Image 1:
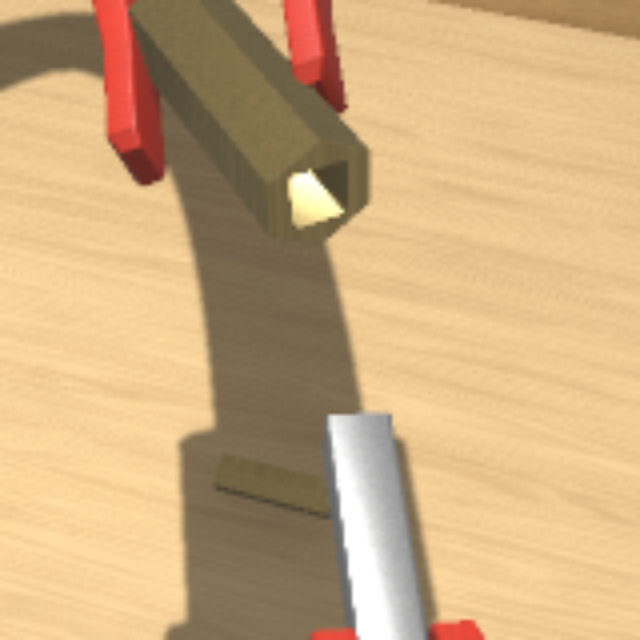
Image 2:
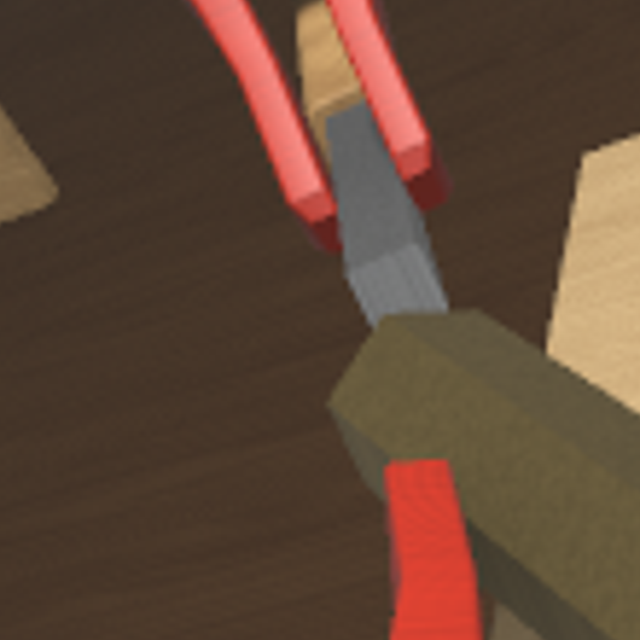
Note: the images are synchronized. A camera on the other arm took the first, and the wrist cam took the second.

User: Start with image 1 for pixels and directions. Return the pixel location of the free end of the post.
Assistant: (355, 432)

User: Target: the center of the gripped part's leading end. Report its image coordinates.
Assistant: (319, 194)

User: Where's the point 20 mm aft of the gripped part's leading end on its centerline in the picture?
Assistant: (245, 104)

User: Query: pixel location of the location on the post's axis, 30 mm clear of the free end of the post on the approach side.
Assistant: (321, 203)

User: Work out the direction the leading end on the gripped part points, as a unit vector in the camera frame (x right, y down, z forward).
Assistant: [0.37, 0.65, -0.67]

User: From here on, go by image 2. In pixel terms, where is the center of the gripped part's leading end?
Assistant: (419, 396)

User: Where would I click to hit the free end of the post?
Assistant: (397, 292)

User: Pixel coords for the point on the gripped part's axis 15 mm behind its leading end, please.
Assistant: (528, 477)

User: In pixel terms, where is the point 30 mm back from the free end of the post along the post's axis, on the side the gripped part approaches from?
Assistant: (425, 417)

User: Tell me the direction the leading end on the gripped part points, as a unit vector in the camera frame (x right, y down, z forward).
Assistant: [-0.40, -0.27, 0.88]

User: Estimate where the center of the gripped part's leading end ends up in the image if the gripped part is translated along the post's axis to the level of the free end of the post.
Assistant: (392, 274)

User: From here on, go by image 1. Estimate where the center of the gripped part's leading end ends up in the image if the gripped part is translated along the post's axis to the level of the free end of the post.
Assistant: (354, 424)

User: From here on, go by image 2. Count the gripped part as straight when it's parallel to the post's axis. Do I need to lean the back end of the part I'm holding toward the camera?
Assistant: Yes.

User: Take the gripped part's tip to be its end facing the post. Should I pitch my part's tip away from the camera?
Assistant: Yes.

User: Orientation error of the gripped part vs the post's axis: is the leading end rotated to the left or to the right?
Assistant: left

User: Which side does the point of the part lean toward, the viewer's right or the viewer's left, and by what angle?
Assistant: The viewer's left, 21°

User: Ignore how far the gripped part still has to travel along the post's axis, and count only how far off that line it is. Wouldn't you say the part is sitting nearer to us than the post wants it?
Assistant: Yes

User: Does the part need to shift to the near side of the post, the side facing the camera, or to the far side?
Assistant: far

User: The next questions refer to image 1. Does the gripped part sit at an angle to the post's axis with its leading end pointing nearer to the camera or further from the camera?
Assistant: nearer

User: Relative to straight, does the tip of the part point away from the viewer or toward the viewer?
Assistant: toward
